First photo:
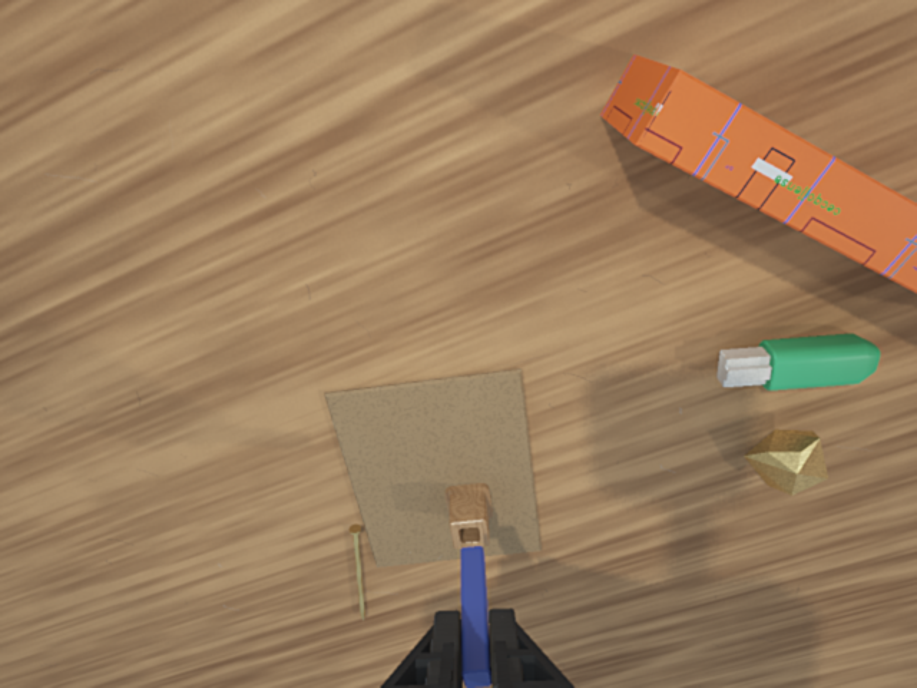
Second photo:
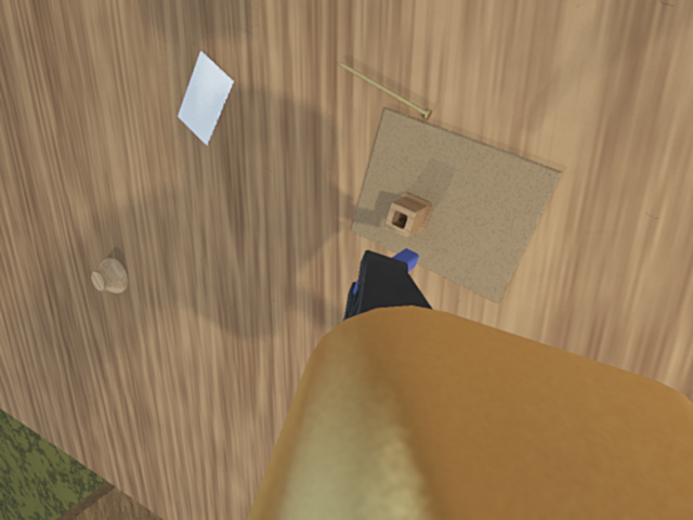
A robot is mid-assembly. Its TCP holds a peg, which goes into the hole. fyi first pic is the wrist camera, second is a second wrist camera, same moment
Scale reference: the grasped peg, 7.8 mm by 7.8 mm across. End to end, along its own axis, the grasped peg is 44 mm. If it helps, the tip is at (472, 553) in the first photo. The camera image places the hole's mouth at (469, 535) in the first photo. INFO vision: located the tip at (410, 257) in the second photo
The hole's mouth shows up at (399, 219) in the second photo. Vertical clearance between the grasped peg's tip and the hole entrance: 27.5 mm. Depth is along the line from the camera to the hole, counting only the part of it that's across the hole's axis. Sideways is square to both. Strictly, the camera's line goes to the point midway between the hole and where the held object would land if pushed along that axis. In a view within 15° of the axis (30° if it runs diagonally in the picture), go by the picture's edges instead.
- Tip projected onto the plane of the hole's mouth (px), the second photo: (432, 242)
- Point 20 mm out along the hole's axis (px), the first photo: (470, 577)
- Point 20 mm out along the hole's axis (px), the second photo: (381, 229)
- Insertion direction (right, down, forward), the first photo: [0.00, -0.49, 0.87]
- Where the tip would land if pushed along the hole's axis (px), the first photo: (471, 495)

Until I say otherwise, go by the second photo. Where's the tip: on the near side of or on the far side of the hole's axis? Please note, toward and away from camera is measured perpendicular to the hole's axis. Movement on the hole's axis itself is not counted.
Near side
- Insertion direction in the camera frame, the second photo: [0.52, -0.29, 0.81]

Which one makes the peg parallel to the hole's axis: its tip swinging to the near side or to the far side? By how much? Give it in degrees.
1° to the far side

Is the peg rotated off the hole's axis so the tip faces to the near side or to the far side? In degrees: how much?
1° to the near side
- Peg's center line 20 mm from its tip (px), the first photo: (474, 605)
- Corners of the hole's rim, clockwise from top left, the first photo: (458, 529), (478, 527), (481, 541), (461, 543)
